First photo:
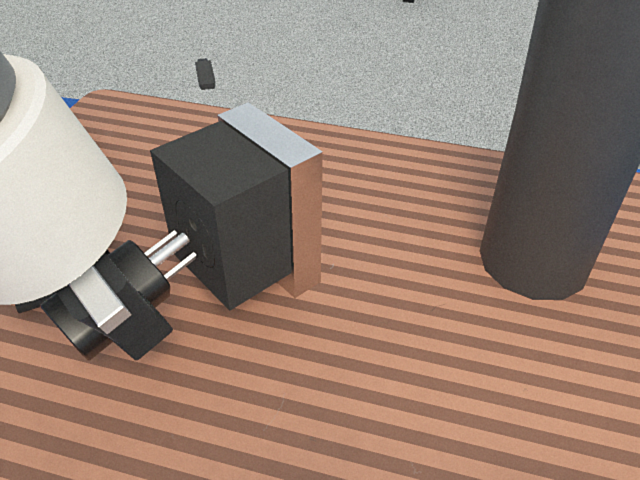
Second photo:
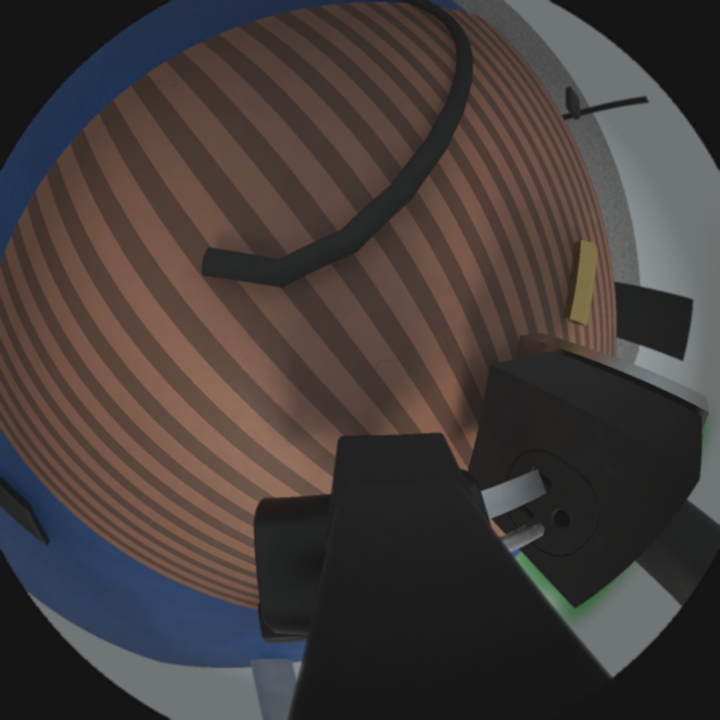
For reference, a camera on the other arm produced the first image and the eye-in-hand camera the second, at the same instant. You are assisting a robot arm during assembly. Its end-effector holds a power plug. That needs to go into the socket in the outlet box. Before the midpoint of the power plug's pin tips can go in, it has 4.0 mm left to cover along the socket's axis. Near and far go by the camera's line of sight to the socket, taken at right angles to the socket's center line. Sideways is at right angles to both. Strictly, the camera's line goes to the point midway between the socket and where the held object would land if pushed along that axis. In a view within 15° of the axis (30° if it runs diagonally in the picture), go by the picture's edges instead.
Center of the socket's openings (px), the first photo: [194, 234]
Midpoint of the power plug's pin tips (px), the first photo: [186, 240]
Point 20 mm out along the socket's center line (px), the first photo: [153, 256]
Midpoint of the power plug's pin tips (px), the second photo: [533, 506]
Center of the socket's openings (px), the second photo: [545, 506]
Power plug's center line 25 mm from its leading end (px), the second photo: [441, 542]
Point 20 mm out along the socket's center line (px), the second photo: [489, 545]
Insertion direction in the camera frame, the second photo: [0.95, -0.13, 0.27]
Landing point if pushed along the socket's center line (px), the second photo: [542, 499]
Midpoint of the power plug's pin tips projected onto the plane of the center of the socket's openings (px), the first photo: [194, 236]
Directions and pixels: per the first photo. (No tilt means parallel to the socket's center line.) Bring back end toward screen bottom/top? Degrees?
Toward screen top, 10°
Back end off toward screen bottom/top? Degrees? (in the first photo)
Toward screen bottom, 10°
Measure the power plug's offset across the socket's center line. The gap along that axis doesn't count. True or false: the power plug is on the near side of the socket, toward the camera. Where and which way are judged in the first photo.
False
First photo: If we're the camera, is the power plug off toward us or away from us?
away from us
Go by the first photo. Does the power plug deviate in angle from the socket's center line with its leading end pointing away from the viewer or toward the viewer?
Toward
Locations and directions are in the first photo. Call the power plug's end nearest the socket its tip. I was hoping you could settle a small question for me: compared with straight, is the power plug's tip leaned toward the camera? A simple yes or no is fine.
Yes
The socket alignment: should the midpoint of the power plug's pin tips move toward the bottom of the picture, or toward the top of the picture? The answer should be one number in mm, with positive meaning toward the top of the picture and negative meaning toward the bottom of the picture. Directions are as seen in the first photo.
1
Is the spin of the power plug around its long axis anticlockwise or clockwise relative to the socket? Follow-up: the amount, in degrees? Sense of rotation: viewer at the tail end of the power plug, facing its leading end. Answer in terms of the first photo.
30 degrees clockwise
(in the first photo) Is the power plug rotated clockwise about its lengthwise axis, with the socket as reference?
Yes
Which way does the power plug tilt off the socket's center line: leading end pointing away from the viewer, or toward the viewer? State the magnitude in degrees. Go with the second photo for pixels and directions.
7 degrees toward
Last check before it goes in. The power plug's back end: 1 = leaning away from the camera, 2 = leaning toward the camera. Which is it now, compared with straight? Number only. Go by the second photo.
1
